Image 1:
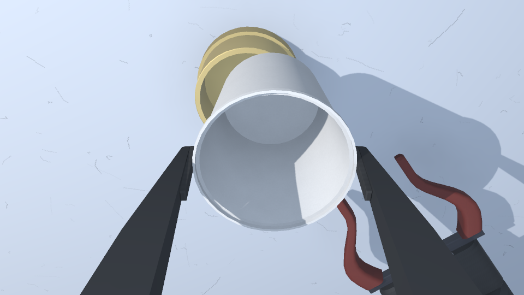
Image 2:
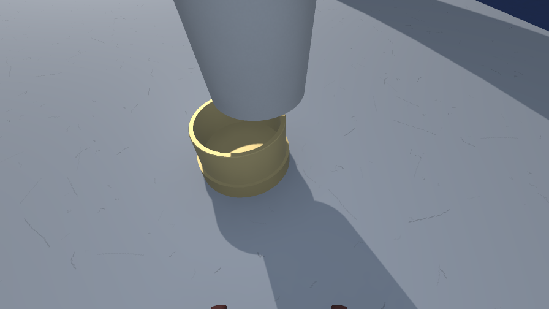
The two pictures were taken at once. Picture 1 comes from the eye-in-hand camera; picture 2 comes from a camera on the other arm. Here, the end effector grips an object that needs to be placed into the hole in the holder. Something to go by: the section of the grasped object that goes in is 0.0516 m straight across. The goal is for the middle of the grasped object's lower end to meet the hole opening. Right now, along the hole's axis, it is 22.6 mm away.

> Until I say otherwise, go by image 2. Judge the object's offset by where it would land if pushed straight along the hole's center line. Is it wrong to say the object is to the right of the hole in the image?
No
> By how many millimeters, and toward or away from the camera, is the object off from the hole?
3.5 mm toward the camera.
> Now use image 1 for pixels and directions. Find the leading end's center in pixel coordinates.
x=271, y=101
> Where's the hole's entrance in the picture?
x=247, y=100
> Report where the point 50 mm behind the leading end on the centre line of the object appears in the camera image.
x=273, y=148
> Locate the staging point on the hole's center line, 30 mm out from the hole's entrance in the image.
x=246, y=122
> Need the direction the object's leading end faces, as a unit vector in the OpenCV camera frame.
[0.00, -0.49, 0.87]
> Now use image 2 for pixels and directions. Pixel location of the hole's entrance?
x=237, y=120
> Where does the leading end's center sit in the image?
x=258, y=89
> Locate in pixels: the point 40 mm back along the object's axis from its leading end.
x=248, y=12
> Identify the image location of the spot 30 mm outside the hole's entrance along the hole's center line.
x=228, y=78
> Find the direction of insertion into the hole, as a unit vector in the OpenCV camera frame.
[0.04, 0.65, 0.76]
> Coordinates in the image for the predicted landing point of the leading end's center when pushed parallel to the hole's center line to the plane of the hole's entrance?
x=261, y=120
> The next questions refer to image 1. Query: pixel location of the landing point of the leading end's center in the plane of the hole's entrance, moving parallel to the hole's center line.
x=270, y=85
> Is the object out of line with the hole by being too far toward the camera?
Yes
